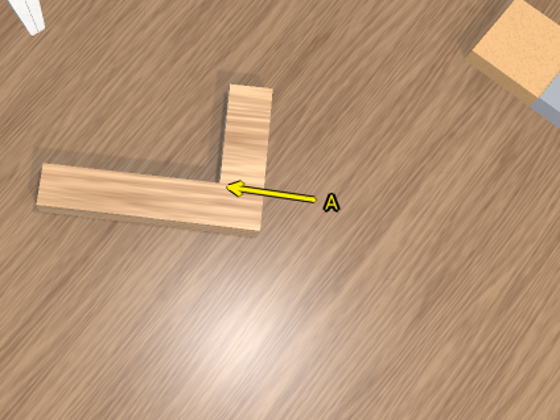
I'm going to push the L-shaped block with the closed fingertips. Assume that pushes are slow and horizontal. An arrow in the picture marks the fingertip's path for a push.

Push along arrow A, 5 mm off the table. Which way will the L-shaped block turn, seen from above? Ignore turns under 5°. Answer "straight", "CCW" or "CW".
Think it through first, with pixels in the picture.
The push goes from [313, 199] to [229, 187].
In the picture, it goes mostly left.
The center of mass is at [181, 180].
The push's line passes through the center of mass.
Pushing left, through the center of mass, slides it with almost no turn.
Answer: straight
